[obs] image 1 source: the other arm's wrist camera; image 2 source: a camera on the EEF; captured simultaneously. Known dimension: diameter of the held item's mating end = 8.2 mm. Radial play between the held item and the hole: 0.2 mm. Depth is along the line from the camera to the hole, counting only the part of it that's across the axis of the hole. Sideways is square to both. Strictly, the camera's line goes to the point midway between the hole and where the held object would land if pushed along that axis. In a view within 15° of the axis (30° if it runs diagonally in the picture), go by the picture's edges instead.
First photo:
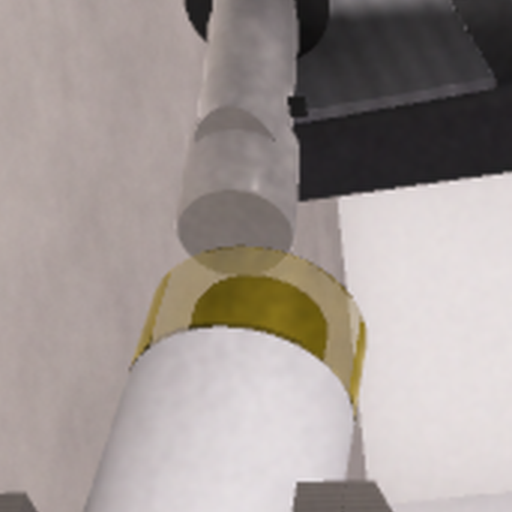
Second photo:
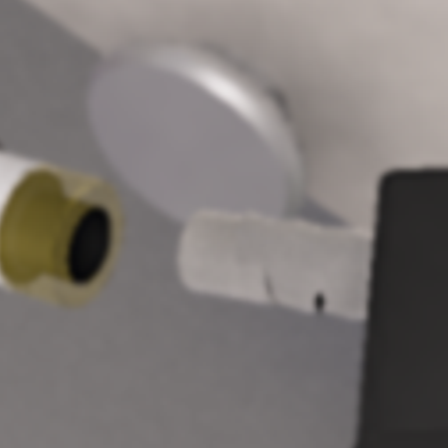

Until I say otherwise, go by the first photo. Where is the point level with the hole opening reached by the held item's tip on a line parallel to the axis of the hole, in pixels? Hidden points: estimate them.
(207, 335)
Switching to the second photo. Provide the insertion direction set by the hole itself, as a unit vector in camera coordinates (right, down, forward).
[-0.94, -0.25, 0.22]
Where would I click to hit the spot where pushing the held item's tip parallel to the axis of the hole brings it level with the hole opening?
(108, 223)
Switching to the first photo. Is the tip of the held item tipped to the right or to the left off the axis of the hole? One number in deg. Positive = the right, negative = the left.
6
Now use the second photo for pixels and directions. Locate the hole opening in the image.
(90, 245)
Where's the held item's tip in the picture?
(196, 249)
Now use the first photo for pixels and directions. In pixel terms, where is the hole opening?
(261, 326)
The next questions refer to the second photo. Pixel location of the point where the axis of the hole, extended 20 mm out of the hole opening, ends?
(257, 296)
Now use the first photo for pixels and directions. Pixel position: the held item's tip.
(235, 234)
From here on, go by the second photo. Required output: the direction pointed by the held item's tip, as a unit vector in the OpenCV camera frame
[-0.97, -0.14, 0.21]
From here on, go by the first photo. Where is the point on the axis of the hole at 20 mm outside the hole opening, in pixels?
(302, 154)
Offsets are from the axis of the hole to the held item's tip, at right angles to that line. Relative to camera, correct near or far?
Near
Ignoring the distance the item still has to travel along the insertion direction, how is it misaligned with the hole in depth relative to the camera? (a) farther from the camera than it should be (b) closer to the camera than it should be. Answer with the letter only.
a
